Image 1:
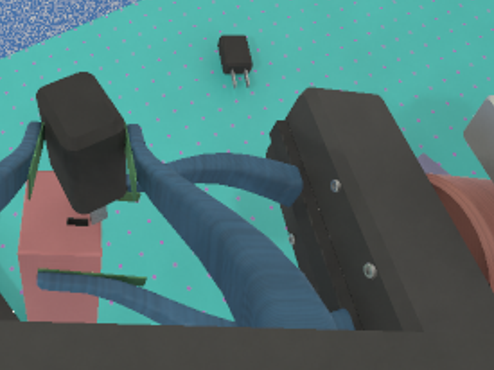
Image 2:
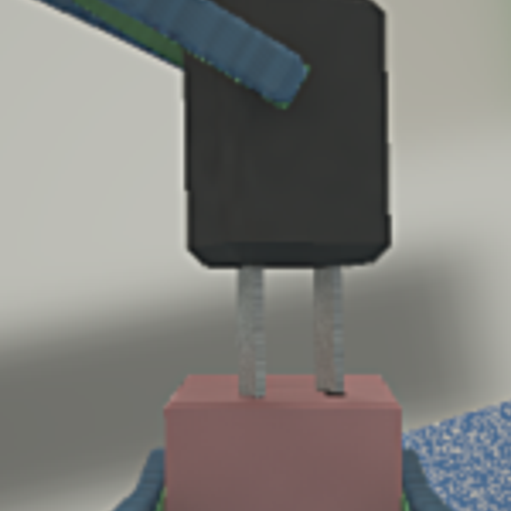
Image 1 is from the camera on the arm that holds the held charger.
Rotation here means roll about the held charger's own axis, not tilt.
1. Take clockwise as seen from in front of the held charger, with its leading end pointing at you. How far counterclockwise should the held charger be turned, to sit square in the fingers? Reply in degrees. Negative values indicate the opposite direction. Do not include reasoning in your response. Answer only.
+26

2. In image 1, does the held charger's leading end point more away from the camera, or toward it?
away
